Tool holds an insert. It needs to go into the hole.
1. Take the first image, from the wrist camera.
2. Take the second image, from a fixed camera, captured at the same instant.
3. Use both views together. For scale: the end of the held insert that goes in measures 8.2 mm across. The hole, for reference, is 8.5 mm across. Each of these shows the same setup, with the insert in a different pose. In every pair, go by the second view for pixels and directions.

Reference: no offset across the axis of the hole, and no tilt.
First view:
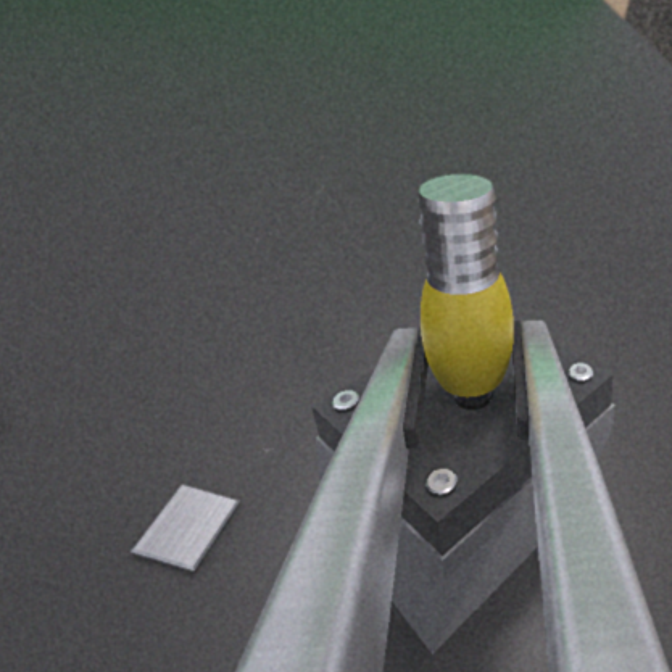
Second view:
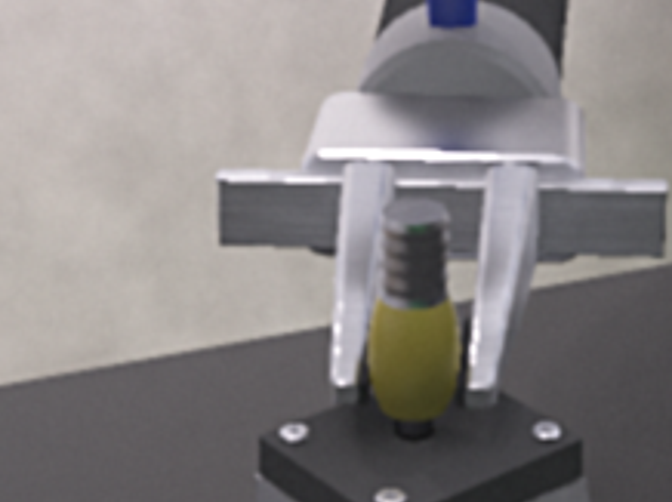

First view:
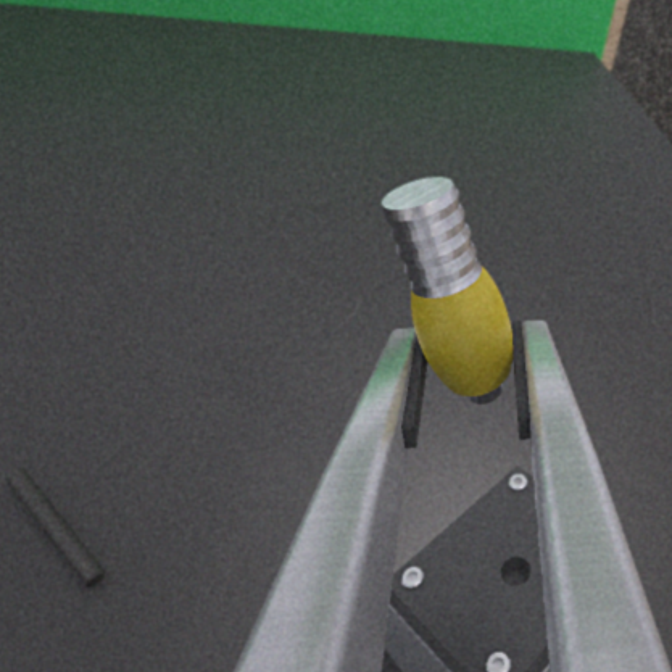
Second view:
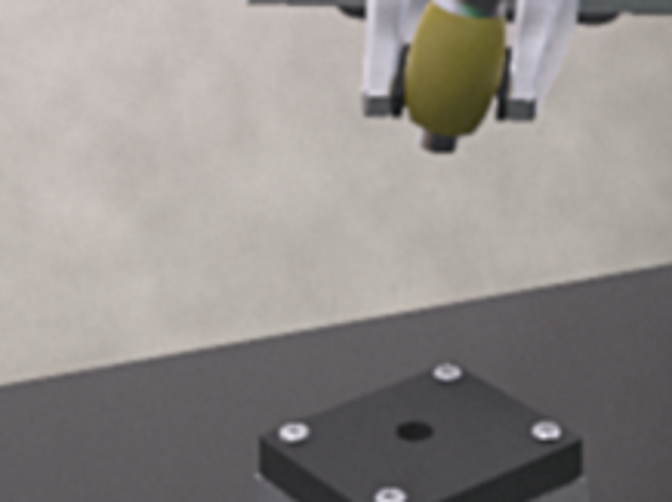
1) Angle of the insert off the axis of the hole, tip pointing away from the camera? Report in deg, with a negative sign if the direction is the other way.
+1.2
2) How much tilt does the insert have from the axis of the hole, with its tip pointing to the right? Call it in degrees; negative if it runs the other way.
-11.5
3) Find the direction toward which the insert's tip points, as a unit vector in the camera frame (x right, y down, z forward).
[-0.21, 0.93, 0.31]
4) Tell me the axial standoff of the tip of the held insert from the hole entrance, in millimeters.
65

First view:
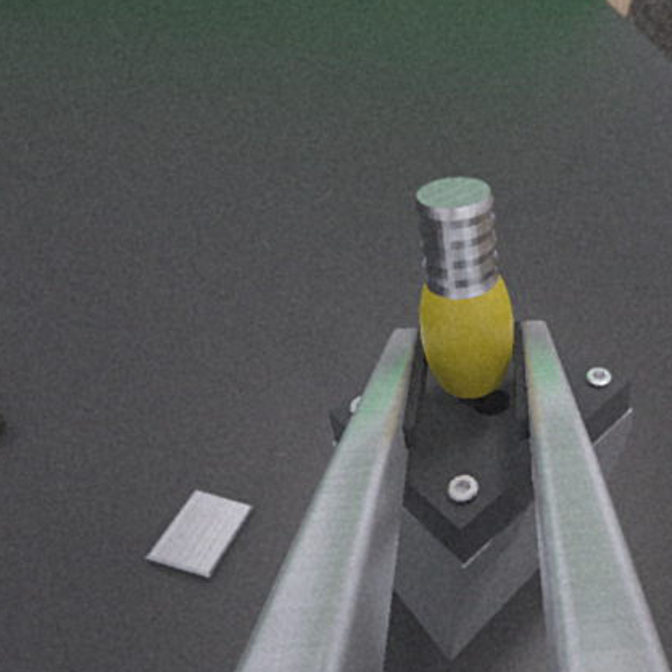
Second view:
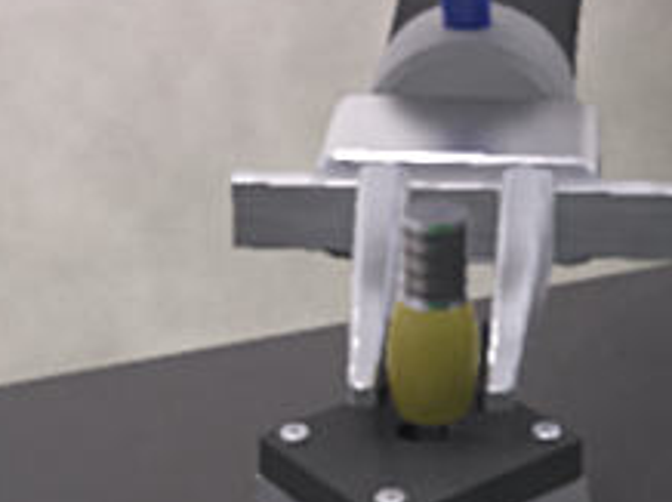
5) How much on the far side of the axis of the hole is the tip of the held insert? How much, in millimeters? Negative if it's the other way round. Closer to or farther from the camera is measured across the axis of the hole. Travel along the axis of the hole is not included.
-2
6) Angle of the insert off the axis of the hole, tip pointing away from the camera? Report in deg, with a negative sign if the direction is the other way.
-2.2
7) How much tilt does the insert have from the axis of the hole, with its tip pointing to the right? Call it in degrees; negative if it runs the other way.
-0.8
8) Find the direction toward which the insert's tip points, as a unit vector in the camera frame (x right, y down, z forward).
[-0.02, 0.97, 0.26]
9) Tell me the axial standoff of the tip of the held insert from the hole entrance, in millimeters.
1

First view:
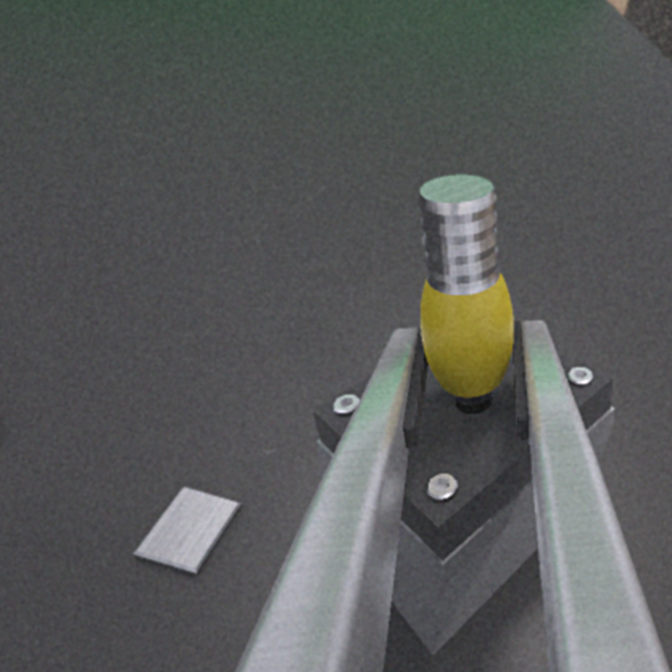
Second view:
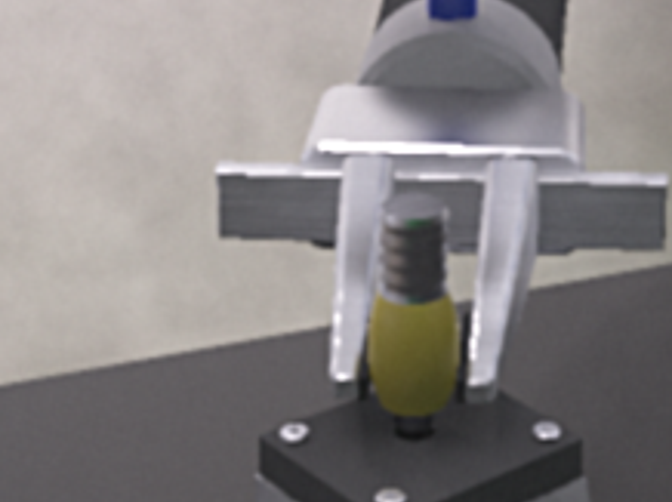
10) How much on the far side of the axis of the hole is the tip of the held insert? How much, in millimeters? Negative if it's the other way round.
0
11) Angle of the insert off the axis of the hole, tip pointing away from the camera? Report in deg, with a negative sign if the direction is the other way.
0.0
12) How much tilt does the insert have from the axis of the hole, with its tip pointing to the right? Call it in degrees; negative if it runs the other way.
+0.2
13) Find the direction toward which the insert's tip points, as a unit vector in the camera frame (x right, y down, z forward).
[0.00, 0.95, 0.30]
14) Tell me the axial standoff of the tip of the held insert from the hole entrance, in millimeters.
2
